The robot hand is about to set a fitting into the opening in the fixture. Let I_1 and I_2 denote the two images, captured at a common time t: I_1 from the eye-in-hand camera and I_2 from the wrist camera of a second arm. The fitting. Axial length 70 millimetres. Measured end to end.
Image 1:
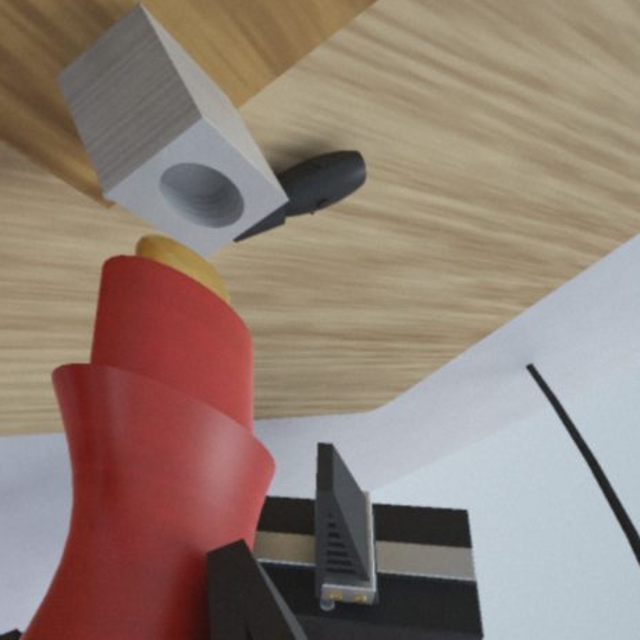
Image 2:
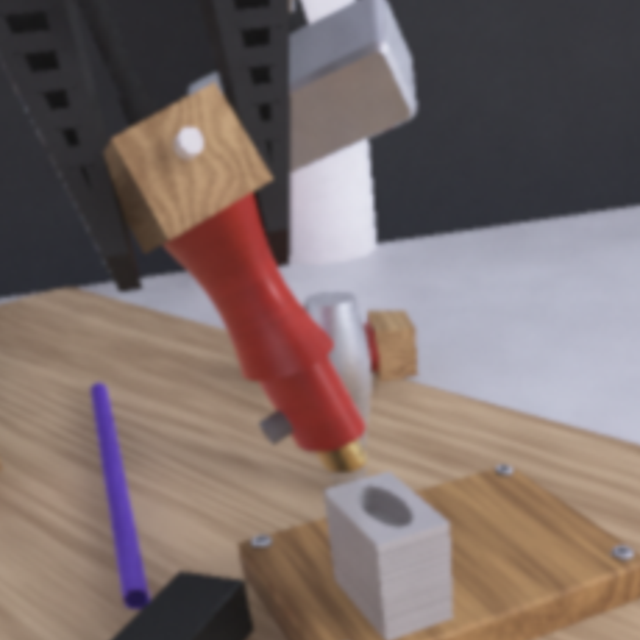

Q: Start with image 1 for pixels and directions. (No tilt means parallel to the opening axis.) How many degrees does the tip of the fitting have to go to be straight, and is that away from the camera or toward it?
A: 8°, toward the camera
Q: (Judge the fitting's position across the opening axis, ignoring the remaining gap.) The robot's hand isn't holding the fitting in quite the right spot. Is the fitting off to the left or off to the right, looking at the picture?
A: It's off to the left.
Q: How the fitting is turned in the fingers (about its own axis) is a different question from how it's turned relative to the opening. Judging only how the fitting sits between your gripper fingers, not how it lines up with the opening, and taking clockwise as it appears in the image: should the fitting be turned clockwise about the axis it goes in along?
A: Yes
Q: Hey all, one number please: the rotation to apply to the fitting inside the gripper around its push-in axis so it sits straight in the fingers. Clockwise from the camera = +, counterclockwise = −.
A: 12°
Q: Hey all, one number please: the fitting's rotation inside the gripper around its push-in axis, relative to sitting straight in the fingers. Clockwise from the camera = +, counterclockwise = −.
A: -12°
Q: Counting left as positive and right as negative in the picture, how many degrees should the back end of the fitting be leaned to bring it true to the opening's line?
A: -23°
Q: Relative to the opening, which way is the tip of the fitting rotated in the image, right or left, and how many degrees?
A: Right, 23 degrees
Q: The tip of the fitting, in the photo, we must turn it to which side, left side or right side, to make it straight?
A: left
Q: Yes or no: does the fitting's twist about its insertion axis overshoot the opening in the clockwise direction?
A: No
